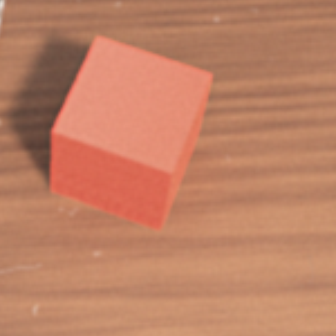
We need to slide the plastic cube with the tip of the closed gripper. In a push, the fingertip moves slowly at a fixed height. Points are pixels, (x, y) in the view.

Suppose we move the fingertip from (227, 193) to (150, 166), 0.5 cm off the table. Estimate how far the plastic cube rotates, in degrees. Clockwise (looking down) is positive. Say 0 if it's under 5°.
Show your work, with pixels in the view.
In the view, it goes mostly left.
The center of mass is at (129, 134). Projected to the push's height, it's at (125, 158).
The push's line passes through the center of mass.
Pushing left, through the center of mass, slides it with almost no turn.
Answer: 0
